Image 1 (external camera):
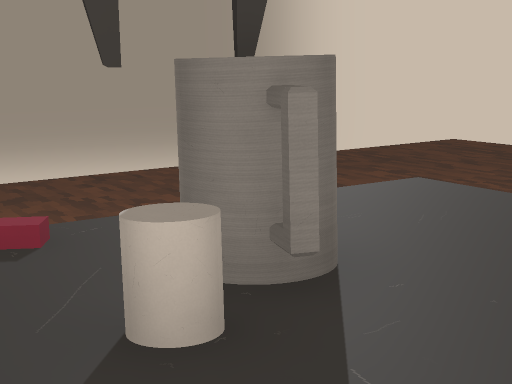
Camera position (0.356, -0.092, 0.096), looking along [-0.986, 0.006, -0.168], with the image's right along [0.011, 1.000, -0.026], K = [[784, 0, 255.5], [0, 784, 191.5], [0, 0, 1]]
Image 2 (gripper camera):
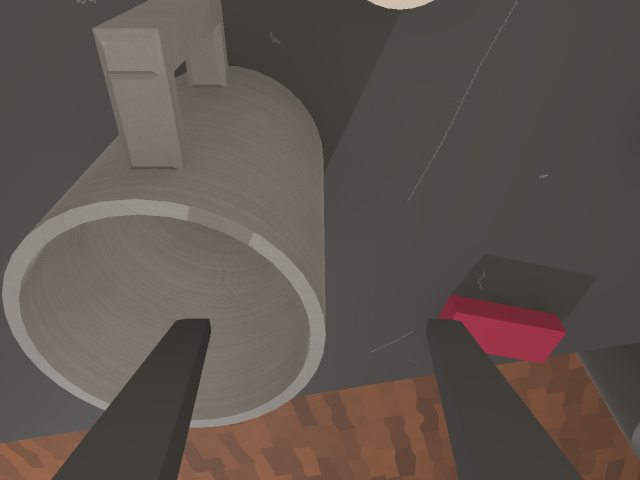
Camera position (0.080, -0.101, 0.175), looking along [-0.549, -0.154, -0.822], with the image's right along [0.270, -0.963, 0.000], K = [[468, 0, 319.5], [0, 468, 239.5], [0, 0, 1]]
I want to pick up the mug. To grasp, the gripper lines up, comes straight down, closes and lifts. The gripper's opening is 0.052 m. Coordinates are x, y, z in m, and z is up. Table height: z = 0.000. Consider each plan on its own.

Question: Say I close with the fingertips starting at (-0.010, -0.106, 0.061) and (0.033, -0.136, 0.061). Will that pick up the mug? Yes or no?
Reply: Yes

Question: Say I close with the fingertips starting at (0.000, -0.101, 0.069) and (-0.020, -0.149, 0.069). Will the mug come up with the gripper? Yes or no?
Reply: Yes
